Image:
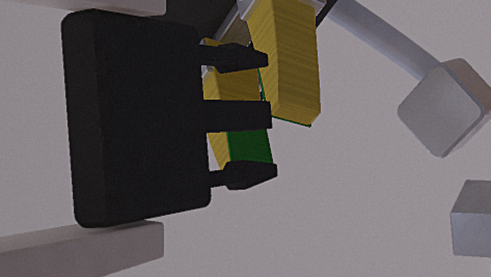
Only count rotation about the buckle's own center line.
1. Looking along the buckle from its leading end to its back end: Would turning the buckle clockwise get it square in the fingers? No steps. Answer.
No
